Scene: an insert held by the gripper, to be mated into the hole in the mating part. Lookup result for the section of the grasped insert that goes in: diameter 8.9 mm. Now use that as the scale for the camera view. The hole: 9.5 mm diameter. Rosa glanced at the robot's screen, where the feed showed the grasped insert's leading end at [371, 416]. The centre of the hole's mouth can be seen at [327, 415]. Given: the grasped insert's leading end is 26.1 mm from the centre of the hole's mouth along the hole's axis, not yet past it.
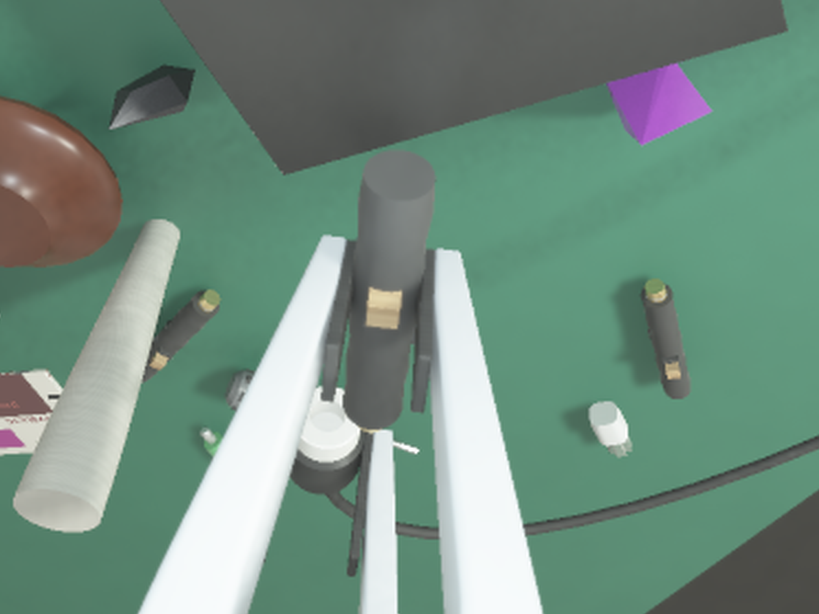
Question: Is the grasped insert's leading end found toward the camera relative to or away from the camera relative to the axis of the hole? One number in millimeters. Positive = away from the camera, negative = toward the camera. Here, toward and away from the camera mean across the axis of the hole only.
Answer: -14.2
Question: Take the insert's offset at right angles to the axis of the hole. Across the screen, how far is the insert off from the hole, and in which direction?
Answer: 10.9 mm to the right
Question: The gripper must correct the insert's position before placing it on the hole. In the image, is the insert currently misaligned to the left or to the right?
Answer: To the right
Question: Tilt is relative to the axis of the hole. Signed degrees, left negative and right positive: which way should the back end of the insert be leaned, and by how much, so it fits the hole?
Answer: +2°
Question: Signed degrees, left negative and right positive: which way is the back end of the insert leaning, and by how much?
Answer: -2°
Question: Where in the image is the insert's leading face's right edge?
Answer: [388, 418]
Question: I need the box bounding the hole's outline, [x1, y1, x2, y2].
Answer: [310, 399, 345, 431]
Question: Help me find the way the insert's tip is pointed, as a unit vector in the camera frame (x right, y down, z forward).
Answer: [-0.08, 0.77, 0.64]
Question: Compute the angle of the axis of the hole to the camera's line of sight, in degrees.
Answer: 31°
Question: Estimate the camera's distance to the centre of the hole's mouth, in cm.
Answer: 25.7 cm
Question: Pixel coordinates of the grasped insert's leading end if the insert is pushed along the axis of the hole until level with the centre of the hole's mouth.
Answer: [361, 471]
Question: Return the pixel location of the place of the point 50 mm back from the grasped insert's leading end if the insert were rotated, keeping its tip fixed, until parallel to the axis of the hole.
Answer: [393, 283]
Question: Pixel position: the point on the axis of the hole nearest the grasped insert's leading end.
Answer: [334, 359]
